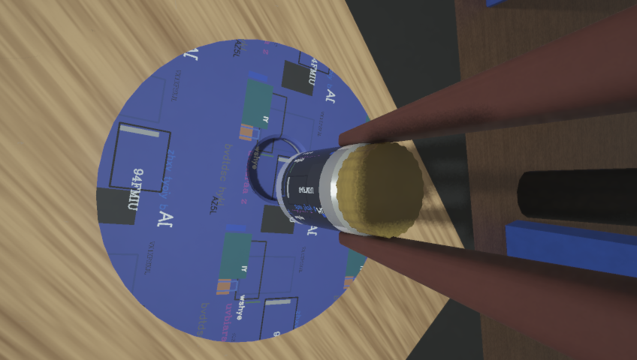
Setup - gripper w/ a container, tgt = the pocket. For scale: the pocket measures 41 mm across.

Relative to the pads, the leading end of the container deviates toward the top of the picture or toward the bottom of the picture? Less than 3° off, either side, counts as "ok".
ok

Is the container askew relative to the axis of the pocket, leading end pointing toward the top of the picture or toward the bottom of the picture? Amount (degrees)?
down, 3°

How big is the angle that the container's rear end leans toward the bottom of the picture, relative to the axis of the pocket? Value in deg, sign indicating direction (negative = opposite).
-3

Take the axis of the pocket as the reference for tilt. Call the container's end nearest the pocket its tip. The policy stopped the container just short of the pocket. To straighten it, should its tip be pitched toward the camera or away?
Its tip should be pitched away from the camera.

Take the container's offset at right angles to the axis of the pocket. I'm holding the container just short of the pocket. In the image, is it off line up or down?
down

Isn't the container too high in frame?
No
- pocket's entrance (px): (280, 169)
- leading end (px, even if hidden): (306, 188)
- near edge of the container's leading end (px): (277, 186)
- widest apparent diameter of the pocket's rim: 64 px
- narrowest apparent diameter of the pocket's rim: 58 px
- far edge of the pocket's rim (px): (308, 171)
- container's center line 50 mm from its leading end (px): (370, 189)
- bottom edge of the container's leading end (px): (305, 220)
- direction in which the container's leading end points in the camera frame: [-0.56, 0.01, 0.83]
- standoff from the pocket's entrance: 37 mm
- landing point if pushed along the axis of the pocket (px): (278, 184)
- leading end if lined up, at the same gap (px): (309, 170)
